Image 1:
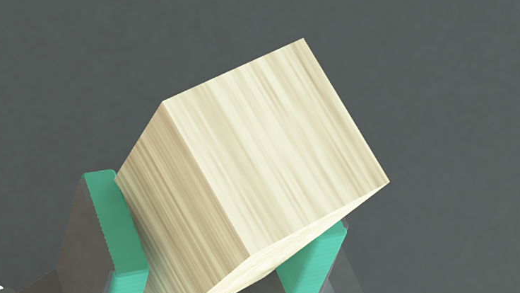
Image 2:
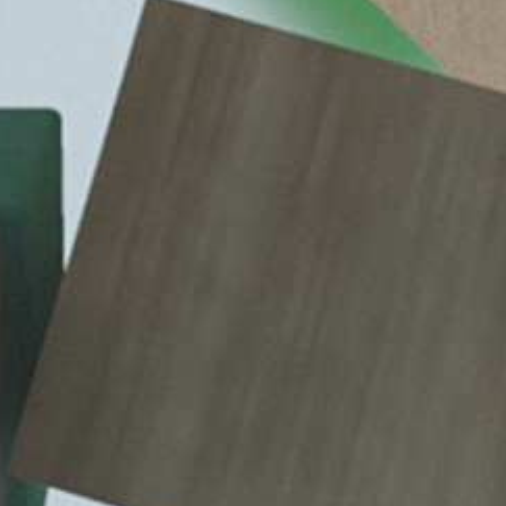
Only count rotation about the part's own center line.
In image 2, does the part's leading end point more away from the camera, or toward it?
Away
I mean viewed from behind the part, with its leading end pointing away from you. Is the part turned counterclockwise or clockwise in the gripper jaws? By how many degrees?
16 deg clockwise
